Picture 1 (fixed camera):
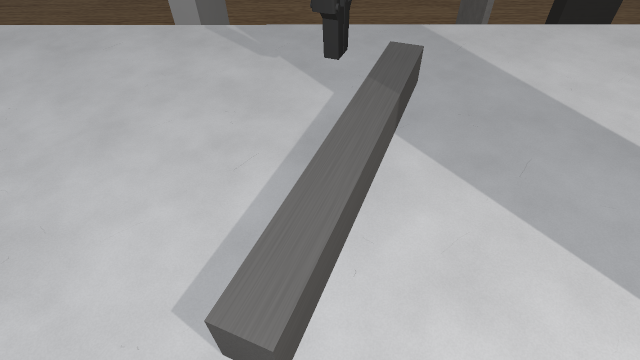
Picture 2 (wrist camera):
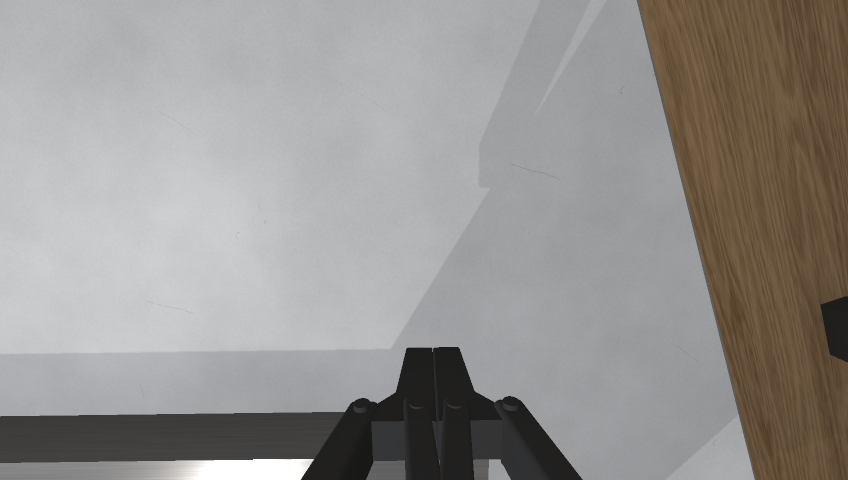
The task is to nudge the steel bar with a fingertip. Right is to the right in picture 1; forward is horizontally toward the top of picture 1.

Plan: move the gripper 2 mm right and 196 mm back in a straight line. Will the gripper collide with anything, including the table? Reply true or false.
true
